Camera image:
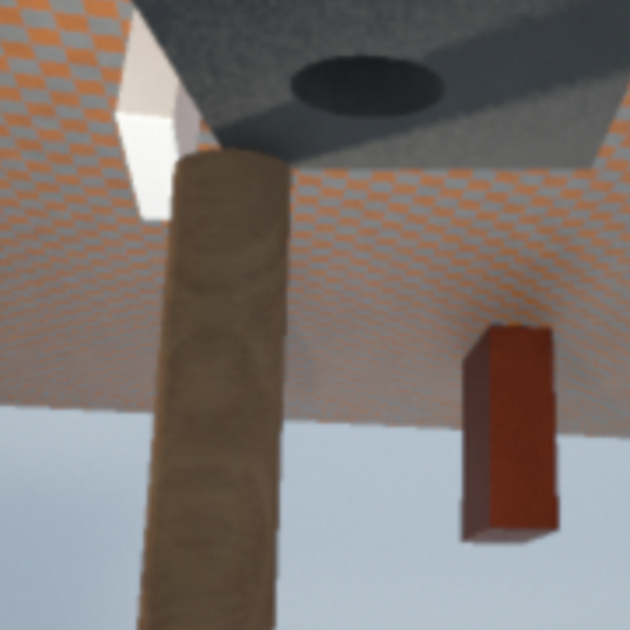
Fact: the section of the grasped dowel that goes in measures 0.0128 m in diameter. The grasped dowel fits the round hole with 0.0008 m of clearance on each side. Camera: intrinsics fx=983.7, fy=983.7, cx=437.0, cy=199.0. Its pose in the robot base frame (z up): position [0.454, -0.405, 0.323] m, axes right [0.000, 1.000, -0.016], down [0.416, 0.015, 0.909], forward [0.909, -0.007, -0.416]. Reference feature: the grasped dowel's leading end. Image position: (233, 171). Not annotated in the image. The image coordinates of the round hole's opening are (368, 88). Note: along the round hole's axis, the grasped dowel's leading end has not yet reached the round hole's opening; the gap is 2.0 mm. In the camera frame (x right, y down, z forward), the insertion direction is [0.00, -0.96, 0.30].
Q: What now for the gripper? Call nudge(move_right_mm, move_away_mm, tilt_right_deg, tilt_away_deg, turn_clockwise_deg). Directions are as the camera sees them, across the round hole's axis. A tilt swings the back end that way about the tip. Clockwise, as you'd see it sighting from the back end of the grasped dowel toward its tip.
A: nudge(13.1, -19.8, -1, 2, 0)

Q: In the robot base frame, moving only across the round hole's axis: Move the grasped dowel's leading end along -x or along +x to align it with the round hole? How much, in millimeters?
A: -x, 17.4 mm

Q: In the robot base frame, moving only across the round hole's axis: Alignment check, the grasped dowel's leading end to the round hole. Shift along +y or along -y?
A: +y

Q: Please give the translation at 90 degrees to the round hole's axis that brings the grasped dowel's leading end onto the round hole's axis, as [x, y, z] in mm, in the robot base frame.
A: [-17.4, 16.0, 2.0]

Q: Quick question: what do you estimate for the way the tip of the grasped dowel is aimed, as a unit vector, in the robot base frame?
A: [-0.09, -0.03, -1.00]
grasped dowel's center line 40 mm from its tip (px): (210, 560)
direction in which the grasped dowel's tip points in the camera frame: [-0.02, -0.94, 0.33]
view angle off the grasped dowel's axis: 69°
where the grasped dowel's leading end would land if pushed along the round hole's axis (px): (234, 153)
